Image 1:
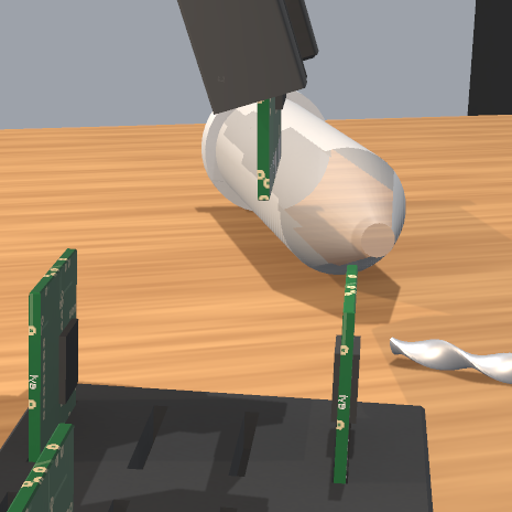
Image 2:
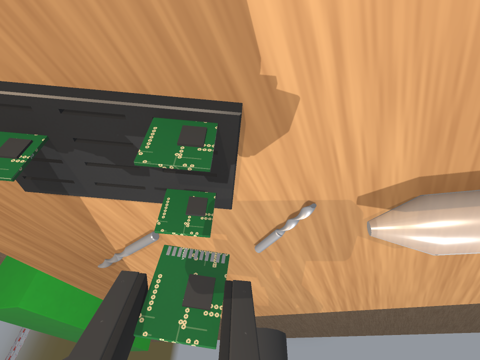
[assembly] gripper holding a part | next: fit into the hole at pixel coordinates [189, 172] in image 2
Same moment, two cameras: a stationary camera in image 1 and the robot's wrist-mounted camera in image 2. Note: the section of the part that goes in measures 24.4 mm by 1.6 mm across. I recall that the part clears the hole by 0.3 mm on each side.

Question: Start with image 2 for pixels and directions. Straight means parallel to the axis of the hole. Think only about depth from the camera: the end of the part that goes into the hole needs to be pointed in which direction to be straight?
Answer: Toward the camera

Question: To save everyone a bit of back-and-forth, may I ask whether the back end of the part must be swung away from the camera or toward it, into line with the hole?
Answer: Away

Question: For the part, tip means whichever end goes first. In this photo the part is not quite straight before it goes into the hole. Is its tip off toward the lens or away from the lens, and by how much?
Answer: Away from the lens, 1.6°

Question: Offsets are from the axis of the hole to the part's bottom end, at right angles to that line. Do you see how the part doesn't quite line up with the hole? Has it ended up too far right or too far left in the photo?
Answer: It's ended up too far right.

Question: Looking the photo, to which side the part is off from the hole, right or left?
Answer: Right

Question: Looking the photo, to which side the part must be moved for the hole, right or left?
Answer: Left

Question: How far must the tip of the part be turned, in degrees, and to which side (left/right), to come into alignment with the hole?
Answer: 4.1 degrees, left

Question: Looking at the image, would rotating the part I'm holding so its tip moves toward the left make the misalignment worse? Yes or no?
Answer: No

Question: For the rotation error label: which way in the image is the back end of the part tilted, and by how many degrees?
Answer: Left, 4.1°
